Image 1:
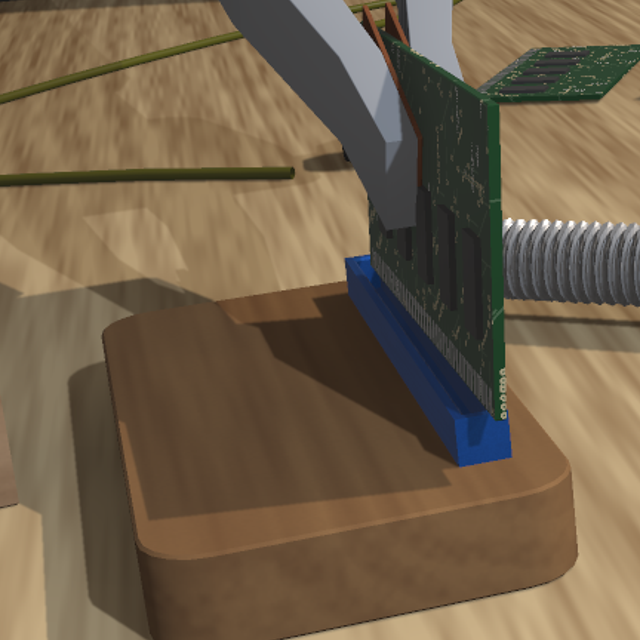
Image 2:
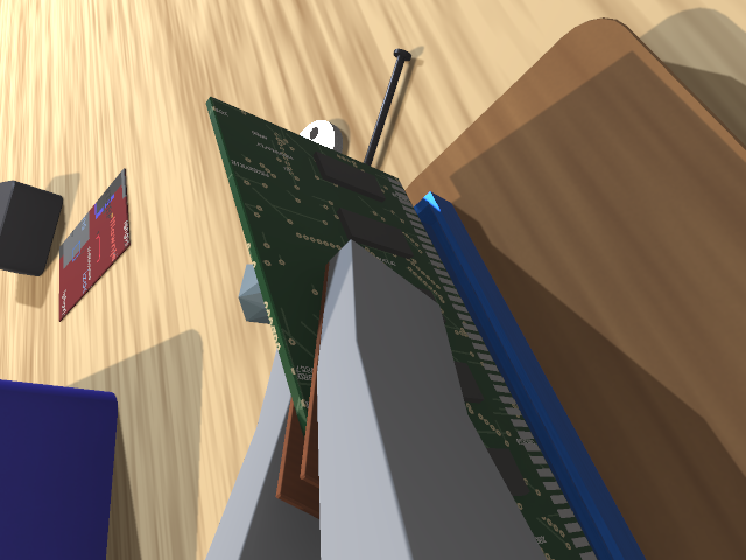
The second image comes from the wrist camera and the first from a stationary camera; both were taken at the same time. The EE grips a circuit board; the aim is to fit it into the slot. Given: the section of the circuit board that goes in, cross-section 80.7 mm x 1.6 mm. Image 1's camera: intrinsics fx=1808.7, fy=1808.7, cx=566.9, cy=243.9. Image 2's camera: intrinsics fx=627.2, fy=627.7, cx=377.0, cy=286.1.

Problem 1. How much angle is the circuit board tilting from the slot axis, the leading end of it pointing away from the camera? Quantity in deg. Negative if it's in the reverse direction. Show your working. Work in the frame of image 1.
If it were straight, the circuit board would be seen about 71° from end-on
It's seen about 72° from end-on
Its back end leans 72 - 71 = 1° away from the camera, so its leading end points toward the camera
Answer: -1
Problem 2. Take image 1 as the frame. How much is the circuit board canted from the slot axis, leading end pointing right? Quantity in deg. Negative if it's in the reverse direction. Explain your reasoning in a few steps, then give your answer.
Leading end at (429, 333)
30 mm back along its center line: (423, 141)
If it were straight, that would be at (409, 143)
The difference has a component of 13.4 px right
At about 6.73 px/mm, that's 13.4 / 6.73 = 2.0 mm
Its back end leans asin(2.0 / 30) = 4° that way, so its leading end points left
Answer: -4
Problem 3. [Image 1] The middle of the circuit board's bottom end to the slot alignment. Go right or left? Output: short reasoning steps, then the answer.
Leading end at (429, 333), slot at (414, 323)
Gap along the axis ≈ 1.4 mm
Pushed straight in, it lands at (430, 341)
Its miss has a component of 13.5 px right
Scale that way ≈ 6.43 px/mm
Offset = 13.5 / 6.43 = 2.1 mm
Answer: Left
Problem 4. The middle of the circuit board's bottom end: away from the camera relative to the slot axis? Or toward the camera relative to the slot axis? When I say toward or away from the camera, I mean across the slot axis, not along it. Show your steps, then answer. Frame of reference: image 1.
Image 1: leading end at (429, 333), slot at (414, 323)
Image 2: leading end at (480, 343), slot at (512, 394)
Let g be the gap along the axis, d the offset away from image 1's camera, and s the offset to the right in image 1
s ≈ 2.1 mm
In image 1 it looks -1.7 mm out along the axis: 0.95 g + 0.31 d = -1.7
In image 2 it looks -7.2 mm across the axis (down is positive): 0.86 d + 0.51 s = -7.2
Solving: g = 1.3 mm, d = -9.6 mm
Answer: Toward
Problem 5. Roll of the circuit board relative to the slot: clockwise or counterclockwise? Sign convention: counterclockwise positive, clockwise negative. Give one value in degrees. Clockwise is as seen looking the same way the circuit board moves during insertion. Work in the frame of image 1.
1
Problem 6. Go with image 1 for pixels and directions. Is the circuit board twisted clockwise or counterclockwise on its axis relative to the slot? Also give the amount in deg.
1 deg counterclockwise
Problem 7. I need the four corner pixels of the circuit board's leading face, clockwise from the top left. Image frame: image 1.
(372, 269), (381, 268), (502, 415), (491, 417)
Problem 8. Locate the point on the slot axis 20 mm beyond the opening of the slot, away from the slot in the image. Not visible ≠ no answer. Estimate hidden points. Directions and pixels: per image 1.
(402, 202)
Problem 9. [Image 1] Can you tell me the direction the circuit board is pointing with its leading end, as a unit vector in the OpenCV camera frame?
[0.01, 0.97, 0.26]
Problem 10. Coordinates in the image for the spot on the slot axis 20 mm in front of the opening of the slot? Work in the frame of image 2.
(436, 378)
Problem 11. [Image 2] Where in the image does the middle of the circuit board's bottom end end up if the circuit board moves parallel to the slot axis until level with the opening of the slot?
(485, 344)
